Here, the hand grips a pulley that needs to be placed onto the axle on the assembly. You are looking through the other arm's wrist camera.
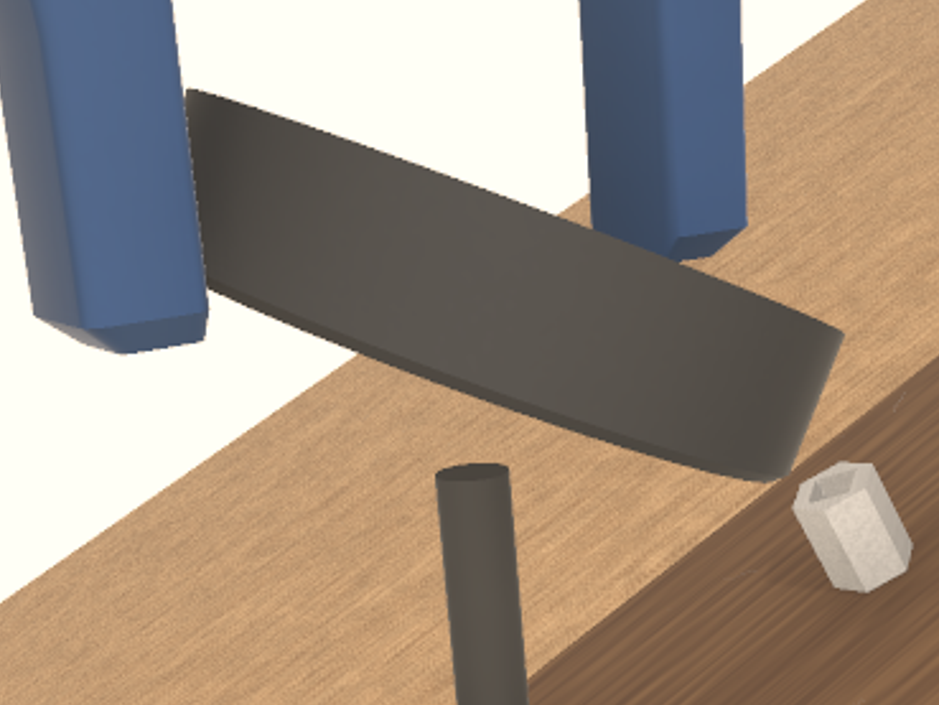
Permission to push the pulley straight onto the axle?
Not yet. Swing the pulley's rear end 25.1° left and 4.7° closer to the camera, pivoting on its leading end. Move the pulley 9 mm farther from the camera. Then push it straight on.

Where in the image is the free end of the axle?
(472, 471)

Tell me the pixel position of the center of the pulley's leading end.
(465, 361)

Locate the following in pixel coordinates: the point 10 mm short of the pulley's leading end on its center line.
(513, 228)

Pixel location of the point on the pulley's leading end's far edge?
(453, 335)

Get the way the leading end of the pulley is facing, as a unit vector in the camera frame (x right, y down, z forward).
[-0.35, 0.93, 0.14]

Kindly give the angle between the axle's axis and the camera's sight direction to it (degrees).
76.5°

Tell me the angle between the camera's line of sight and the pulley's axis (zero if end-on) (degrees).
85.8°

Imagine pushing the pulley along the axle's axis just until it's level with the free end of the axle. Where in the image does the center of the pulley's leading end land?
(477, 498)

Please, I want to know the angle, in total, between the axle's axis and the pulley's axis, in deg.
25.5°
